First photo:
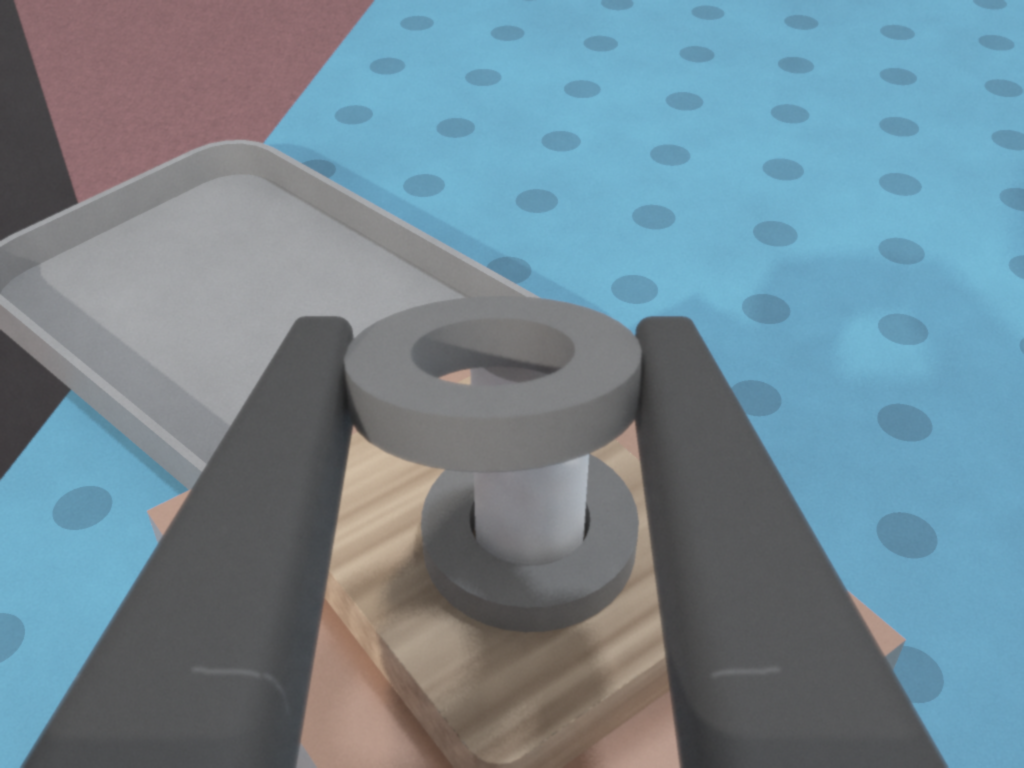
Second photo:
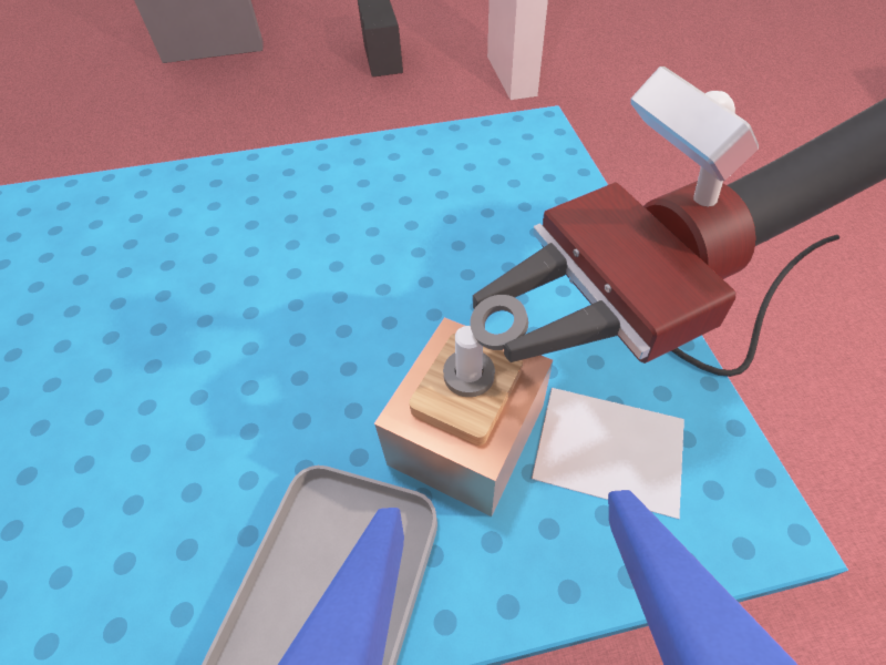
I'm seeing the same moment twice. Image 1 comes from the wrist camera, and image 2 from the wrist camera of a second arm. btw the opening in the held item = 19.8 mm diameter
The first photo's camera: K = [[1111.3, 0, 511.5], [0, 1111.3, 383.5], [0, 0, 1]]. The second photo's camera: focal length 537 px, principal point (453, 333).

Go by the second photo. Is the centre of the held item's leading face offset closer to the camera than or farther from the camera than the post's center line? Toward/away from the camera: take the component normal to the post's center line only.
Farther

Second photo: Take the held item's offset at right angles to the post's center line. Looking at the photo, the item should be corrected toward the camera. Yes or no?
Yes

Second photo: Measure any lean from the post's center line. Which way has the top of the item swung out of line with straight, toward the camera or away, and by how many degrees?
Toward the camera, 10°
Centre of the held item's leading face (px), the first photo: (494, 400)
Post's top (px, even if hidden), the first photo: (532, 331)
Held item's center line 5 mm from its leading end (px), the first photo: (493, 363)
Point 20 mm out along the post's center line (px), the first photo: (535, 211)
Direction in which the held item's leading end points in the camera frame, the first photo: [0.02, 0.90, 0.43]
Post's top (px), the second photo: (469, 335)
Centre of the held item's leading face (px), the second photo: (500, 324)
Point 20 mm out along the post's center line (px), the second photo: (469, 315)
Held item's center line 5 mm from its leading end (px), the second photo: (498, 321)
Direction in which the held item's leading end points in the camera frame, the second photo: [0.28, 0.45, 0.85]
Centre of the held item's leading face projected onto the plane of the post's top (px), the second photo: (499, 330)
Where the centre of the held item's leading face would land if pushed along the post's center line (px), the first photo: (494, 430)

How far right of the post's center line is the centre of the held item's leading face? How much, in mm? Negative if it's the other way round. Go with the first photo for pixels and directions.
-5.0

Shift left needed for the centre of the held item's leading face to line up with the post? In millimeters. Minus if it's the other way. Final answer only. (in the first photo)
-5.0
